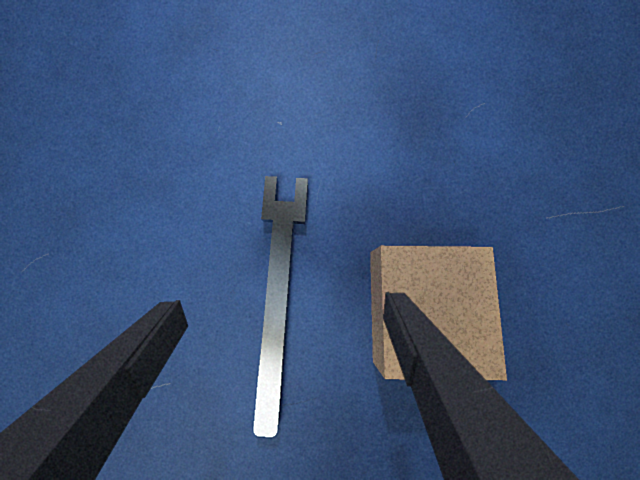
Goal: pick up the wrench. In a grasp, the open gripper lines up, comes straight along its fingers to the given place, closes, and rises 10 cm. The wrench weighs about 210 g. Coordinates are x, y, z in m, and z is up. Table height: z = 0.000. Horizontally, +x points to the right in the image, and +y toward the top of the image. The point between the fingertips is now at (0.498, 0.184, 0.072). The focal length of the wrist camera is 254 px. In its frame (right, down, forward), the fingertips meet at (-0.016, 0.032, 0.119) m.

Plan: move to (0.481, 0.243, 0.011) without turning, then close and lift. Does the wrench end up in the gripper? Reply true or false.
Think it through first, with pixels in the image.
Open fingertips: (212, 222) and (337, 217)
Their height above the table: 0.011 m
Way in: clear.
The fingers overlap it by 0.003 m from their tips.
Width at the pads: 0.014 m
Once gripped, the pads press on it about 5° from head-on.
Weight: about 210 g
Center of mass: (278, 283)
The pads can hold that.
Answer: true
